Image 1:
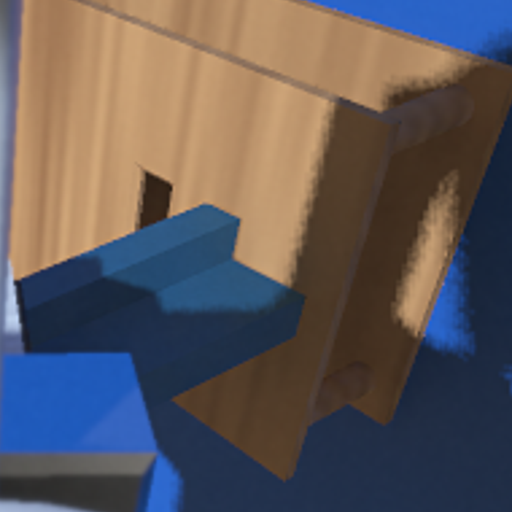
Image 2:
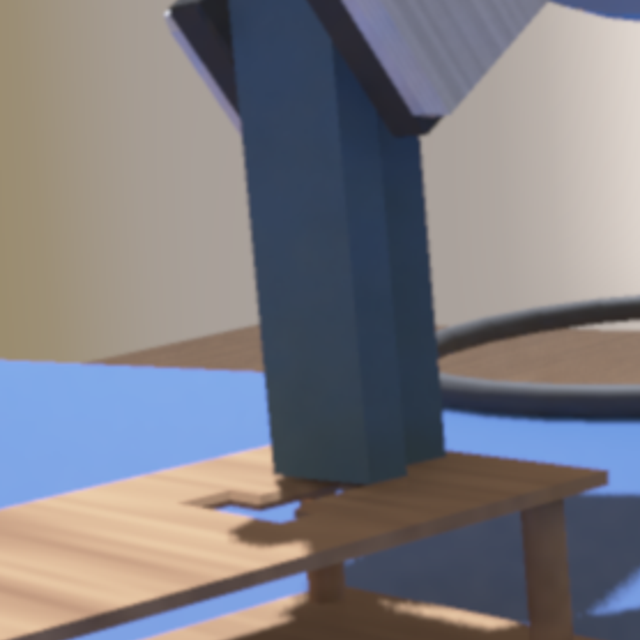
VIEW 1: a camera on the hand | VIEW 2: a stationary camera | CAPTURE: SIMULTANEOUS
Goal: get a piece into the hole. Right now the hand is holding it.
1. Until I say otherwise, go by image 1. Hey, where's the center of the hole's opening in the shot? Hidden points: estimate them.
[173, 252]
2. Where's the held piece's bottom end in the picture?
[245, 287]
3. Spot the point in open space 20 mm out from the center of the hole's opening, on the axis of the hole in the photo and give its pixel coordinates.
[62, 300]
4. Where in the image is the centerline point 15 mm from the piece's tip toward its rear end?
[162, 326]
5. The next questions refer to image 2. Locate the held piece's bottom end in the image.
[376, 467]
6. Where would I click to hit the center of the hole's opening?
[295, 495]
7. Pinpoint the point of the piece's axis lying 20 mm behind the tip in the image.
[361, 299]
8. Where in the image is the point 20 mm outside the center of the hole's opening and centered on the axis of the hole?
[278, 321]
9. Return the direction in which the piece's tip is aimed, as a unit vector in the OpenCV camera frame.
[0.09, 0.99, 0.15]
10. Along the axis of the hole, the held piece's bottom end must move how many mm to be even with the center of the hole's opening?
0.5 mm
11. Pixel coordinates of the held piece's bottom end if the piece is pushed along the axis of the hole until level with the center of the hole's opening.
[376, 471]
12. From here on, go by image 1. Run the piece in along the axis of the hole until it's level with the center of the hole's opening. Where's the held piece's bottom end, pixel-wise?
[248, 286]
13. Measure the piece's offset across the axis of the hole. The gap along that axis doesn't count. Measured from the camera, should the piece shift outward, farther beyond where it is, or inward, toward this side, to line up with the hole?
Outward
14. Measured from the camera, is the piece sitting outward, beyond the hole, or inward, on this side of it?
Inward
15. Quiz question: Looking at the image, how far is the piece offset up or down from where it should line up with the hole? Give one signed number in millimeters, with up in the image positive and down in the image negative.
-8.4 mm
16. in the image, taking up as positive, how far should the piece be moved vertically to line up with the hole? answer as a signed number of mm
+8.4 mm
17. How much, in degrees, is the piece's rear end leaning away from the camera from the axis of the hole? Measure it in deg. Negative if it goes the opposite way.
-2
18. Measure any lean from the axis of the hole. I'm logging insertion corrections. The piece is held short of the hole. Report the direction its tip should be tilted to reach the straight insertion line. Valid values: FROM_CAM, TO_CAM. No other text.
TO_CAM
